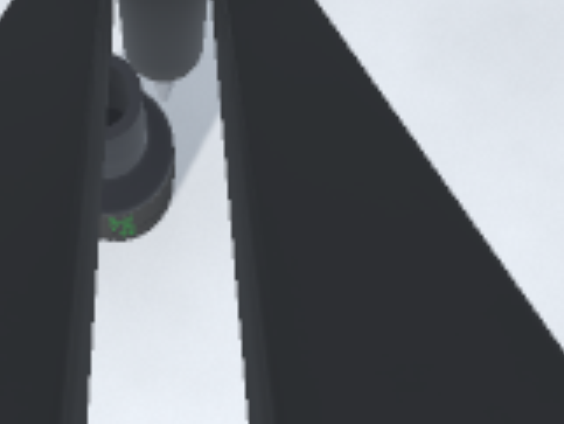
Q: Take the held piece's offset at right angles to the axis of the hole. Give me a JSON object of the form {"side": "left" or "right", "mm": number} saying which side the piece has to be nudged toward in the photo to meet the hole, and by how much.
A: {"side": "left", "mm": 11}
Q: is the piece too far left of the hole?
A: no
